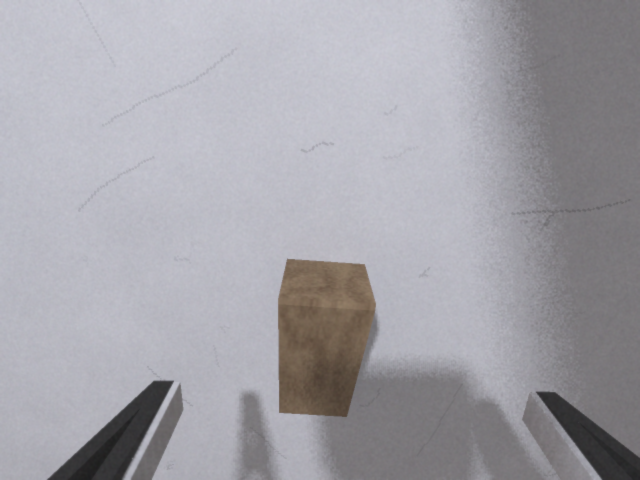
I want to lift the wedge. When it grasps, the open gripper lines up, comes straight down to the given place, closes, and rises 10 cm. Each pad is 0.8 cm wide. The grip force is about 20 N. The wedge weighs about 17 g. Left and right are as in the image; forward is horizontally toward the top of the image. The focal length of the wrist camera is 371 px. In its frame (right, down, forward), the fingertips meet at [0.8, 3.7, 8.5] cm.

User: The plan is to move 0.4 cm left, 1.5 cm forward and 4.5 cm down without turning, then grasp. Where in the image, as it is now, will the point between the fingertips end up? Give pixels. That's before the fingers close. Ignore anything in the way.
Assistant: [332, 263]

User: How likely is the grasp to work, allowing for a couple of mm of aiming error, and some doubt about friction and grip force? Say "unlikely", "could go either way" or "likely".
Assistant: could go either way

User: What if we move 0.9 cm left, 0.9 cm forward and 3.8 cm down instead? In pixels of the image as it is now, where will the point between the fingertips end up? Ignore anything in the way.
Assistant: [315, 288]

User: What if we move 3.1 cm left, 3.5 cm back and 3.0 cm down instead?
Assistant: [252, 418]

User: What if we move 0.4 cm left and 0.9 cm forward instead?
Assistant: [336, 368]

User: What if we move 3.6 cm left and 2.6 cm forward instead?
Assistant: [185, 299]

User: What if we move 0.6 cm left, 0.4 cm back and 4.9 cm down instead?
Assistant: [324, 306]

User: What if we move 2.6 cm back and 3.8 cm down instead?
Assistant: [342, 379]
